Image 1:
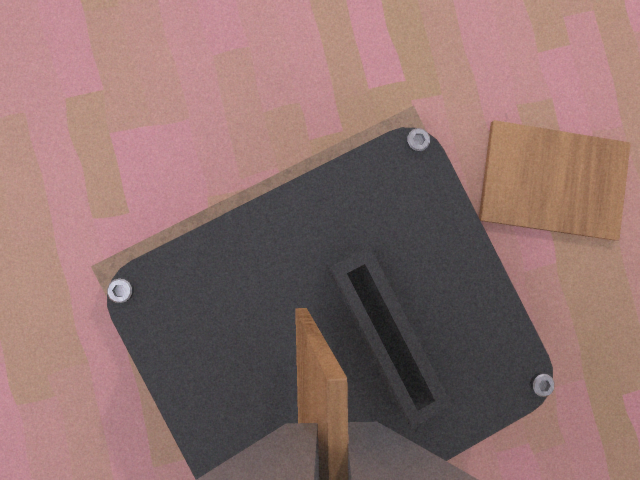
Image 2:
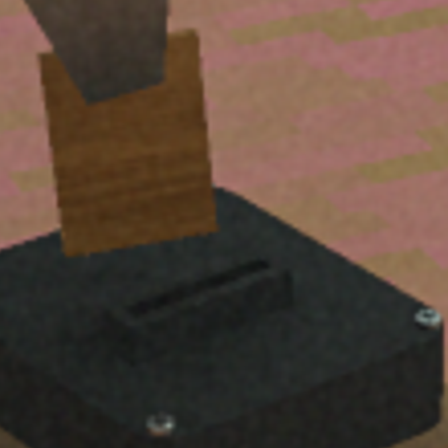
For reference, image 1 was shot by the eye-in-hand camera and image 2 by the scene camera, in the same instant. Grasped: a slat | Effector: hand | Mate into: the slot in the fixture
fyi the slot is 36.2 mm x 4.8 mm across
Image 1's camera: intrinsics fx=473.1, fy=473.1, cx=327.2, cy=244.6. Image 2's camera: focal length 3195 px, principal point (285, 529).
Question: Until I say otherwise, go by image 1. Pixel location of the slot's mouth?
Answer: (391, 337)

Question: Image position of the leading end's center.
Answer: (302, 382)

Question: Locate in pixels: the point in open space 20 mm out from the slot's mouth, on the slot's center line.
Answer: (413, 355)

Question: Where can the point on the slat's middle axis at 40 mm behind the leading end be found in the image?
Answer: (329, 475)

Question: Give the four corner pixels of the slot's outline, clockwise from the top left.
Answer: (346, 273), (364, 263), (435, 401), (417, 411)

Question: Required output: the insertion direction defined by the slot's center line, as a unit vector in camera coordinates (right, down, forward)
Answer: [-0.08, 0.02, 1.00]

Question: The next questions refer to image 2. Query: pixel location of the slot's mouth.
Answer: (198, 287)

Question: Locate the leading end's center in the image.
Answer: (140, 242)

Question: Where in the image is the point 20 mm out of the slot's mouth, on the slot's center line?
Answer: (195, 203)

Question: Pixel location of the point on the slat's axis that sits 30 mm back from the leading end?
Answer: (127, 122)

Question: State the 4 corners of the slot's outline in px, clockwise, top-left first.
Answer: (122, 308), (259, 258), (272, 266), (135, 317)

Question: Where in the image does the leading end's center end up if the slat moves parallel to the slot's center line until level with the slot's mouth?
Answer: (141, 247)

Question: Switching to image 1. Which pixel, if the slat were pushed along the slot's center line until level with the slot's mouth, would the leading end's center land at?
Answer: (302, 380)

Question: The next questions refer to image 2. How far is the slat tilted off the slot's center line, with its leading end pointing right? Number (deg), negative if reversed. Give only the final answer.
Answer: +3

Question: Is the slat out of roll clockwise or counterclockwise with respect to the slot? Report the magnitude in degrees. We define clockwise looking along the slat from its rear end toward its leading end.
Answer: Clockwise, 26°

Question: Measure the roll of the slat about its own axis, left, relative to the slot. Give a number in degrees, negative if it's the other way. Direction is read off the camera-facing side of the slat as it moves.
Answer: +26

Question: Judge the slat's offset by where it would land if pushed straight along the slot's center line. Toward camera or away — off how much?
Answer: 19.4 mm away from the camera.

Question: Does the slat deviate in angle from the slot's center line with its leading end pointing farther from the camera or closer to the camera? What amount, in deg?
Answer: Farther, 4°

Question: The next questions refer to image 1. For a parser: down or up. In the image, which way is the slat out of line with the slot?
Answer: down

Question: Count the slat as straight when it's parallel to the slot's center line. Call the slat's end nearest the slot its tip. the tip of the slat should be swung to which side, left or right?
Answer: right

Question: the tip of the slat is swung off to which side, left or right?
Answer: left
